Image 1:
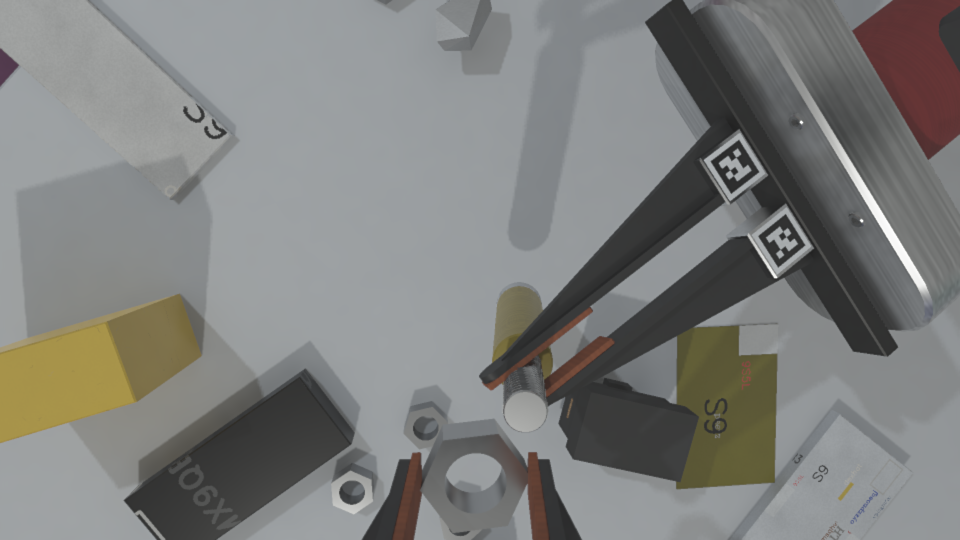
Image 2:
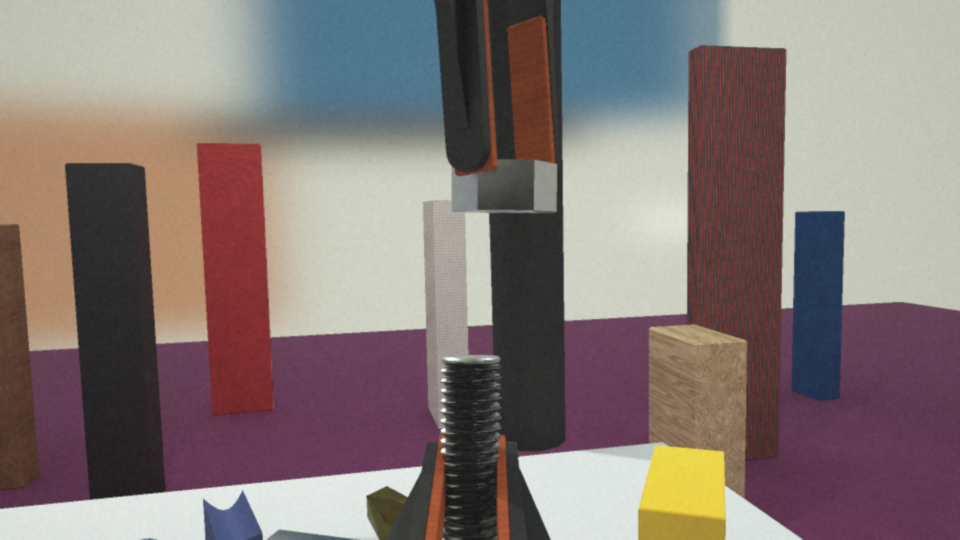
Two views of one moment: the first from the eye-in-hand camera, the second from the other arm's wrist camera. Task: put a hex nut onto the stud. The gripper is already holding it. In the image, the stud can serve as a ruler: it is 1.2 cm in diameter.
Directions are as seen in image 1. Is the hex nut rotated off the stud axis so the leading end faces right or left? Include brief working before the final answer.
Leading end at (473, 464)
10 mm back along its center line: (475, 483)
If it were straight, that would be at (470, 487)
The difference has a component of 5.1 px right
At about 5.0 px/mm, that's 5.1 / 5.0 = 1.0 mm
Its back end leans asin(1.0 / 10) = 6° that way, so its leading end points left
Answer: Left

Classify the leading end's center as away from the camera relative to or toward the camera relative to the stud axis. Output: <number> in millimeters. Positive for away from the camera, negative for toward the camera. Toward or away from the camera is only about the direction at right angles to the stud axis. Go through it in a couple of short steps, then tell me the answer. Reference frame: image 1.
Image 1: leading end at (473, 464), stud at (525, 412)
Image 2: leading end at (503, 212), stud at (470, 356)
Let g be the gap along the axis, d the offset away from image 1's camera, and s the offset to the right in image 1
s ≈ -11.9 mm
In image 1 it looks 10.4 mm out along the axis: 0.37 g + 0.92 d + 0.08 s = 10.4
In image 2 it looks 30.3 mm out along the axis: 1.0 g + 0.04 d - 0.05 s = 30.3
Solving: g = 29.7 mm, d = 0.4 mm
Answer: 0.4

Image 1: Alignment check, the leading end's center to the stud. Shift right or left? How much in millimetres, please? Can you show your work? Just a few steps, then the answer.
Leading end at (473, 464), stud at (525, 412)
Gap along the axis ≈ 29.7 mm
Pushed straight on, it lands at (479, 412)
Its miss has a component of 46.0 px left
Scale that way ≈ 3.88 px/mm
Offset = 46.0 / 3.88 = 11.9 mm
Answer: Right, 11.9 mm

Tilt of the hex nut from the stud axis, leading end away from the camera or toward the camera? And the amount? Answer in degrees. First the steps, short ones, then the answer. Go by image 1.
If it were straight, the hex nut would be seen about 26° from end-on
It's seen about 21° from end-on
Its back end leans 26 - 21 = 5° toward the camera, so its leading end points away from the camera
Answer: Away, 5 degrees
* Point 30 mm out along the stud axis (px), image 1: (528, 465)
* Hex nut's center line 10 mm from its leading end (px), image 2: (504, 164)
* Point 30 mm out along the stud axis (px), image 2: (471, 203)
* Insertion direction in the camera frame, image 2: [0.00, 1.00, -0.06]
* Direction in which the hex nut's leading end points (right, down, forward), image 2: [-0.01, 1.00, 0.08]
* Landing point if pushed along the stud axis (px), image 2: (504, 353)

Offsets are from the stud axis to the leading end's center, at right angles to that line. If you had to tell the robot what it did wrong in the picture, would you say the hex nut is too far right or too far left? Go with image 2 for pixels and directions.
I'd say it's too far right.

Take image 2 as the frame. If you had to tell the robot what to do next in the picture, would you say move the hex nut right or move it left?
I'd say move it left.
